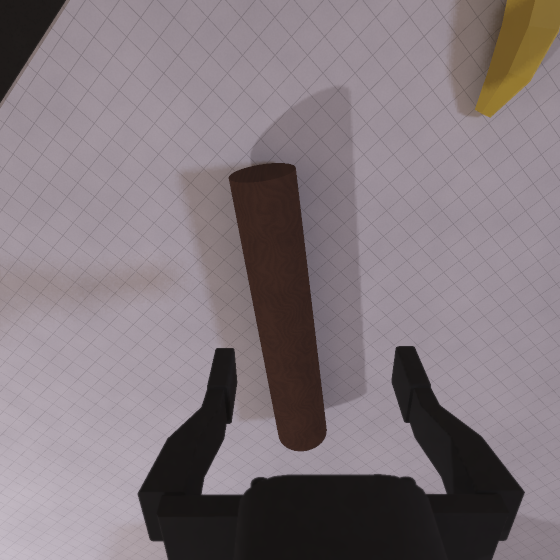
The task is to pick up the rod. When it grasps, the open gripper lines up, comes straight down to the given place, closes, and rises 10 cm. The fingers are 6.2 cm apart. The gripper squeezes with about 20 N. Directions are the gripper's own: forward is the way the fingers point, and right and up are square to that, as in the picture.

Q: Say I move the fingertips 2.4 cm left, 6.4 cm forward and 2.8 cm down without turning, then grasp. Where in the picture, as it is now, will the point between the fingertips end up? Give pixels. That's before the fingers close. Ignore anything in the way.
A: (263, 331)

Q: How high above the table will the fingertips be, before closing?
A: 3.4 cm

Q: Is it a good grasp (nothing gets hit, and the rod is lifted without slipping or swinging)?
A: No.

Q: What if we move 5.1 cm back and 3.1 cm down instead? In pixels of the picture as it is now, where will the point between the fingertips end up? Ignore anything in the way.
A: (321, 539)

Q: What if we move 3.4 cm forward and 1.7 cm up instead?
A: (310, 284)
